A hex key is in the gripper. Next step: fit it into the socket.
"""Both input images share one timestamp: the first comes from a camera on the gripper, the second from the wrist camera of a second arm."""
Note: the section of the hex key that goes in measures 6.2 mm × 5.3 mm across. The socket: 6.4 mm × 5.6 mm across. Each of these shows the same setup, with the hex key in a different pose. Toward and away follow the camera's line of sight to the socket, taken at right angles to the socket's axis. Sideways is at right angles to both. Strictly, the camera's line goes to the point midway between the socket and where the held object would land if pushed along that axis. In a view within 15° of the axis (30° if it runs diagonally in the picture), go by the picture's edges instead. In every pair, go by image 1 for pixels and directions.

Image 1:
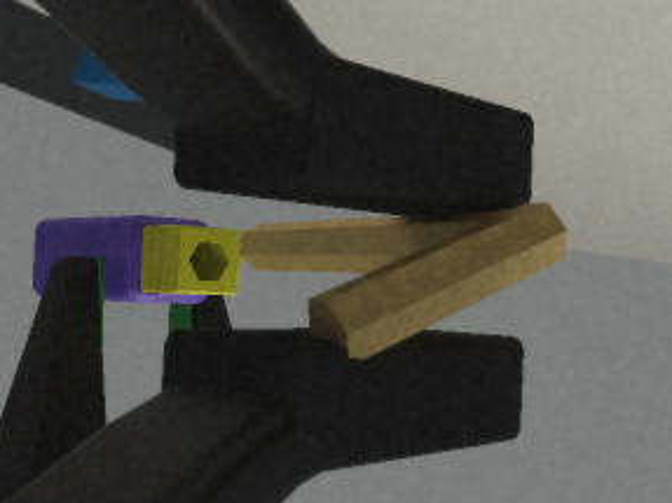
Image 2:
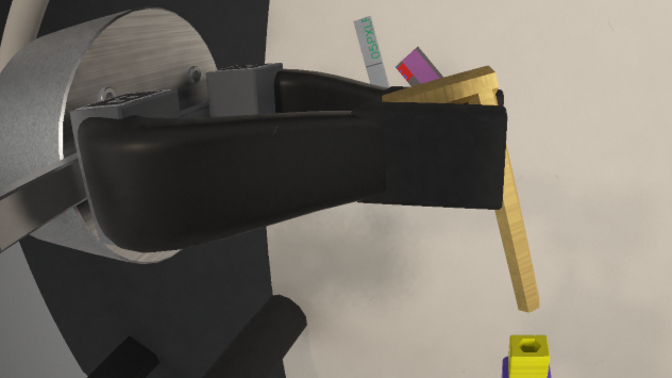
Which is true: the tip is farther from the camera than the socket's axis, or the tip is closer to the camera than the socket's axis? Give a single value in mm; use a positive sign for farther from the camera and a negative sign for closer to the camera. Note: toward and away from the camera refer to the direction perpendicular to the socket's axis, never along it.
-0.7
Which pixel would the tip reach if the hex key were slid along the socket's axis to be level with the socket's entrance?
[205, 247]
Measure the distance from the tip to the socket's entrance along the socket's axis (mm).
11.7 mm

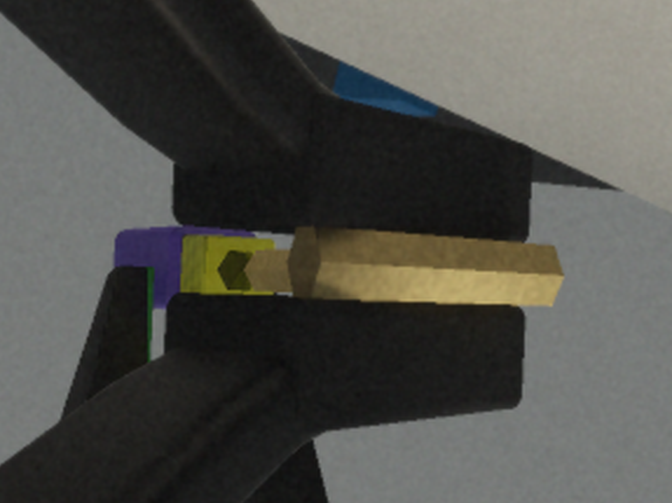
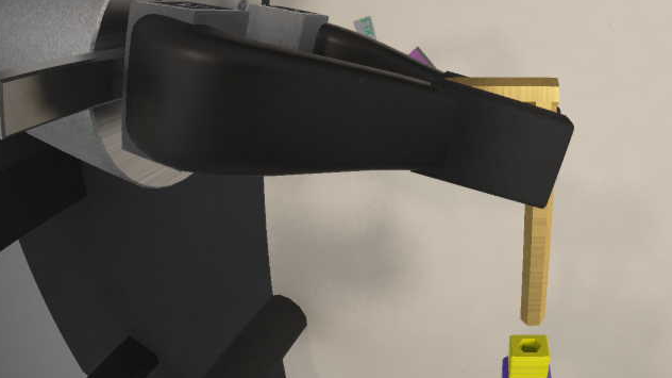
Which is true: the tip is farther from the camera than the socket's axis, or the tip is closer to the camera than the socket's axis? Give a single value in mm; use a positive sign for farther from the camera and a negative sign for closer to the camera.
0.0
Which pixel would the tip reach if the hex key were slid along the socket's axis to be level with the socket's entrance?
[239, 270]
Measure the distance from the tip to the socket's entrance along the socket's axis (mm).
8.7 mm

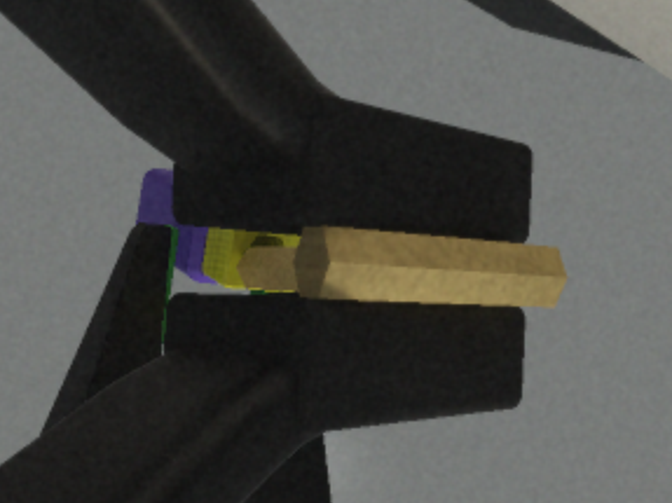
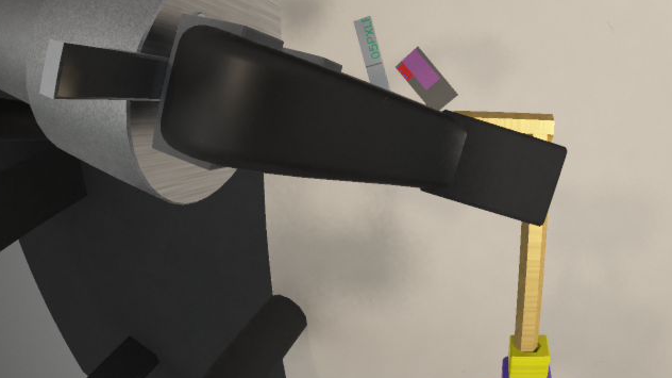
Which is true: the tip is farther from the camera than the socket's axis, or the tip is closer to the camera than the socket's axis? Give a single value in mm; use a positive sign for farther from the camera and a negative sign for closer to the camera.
-0.5
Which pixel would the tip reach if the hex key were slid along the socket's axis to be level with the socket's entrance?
[255, 267]
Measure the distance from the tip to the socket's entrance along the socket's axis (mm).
0.6 mm

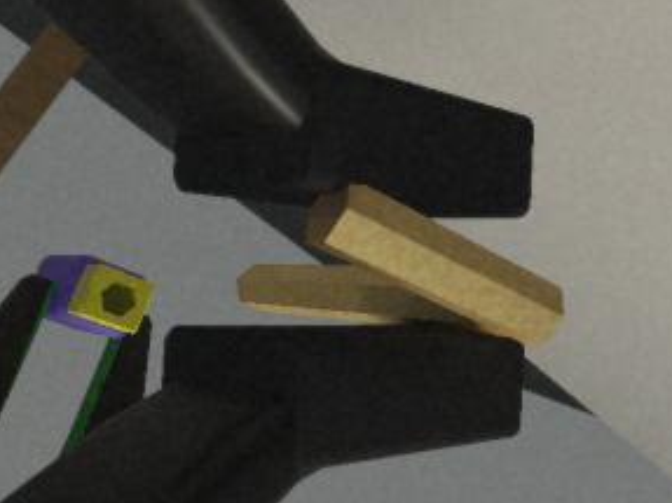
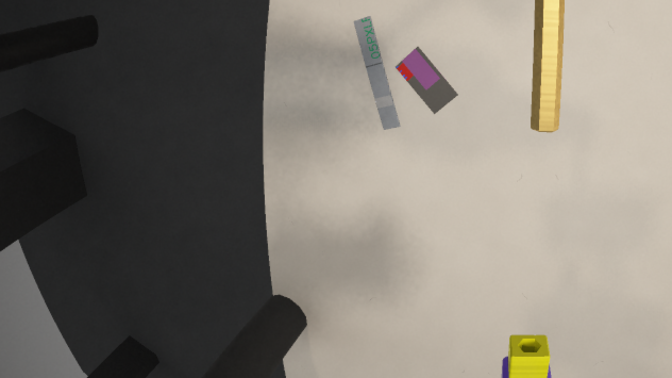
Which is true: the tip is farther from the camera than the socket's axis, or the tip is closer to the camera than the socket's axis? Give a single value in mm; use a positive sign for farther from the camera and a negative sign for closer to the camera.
0.8
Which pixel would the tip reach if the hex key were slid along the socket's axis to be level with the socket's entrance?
[126, 279]
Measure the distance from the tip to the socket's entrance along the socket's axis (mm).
56.0 mm

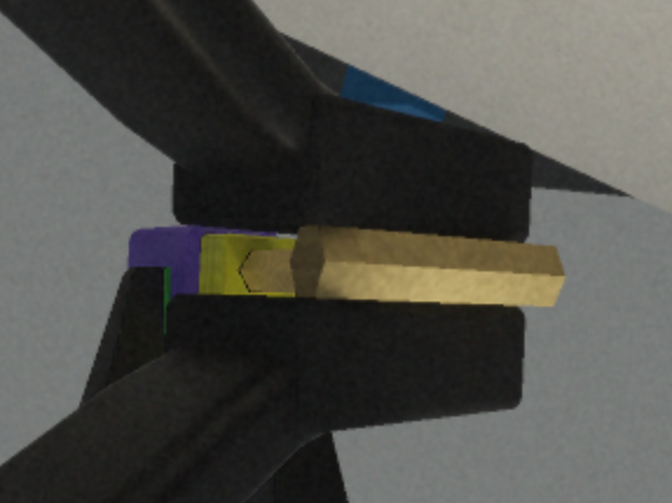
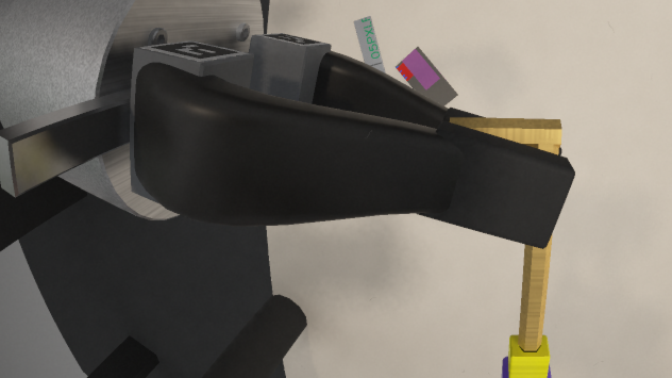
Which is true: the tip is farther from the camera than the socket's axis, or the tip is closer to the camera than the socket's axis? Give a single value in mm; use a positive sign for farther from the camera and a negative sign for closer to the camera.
0.0
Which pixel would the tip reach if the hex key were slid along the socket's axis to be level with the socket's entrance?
[261, 271]
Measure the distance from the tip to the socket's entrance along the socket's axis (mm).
0.2 mm
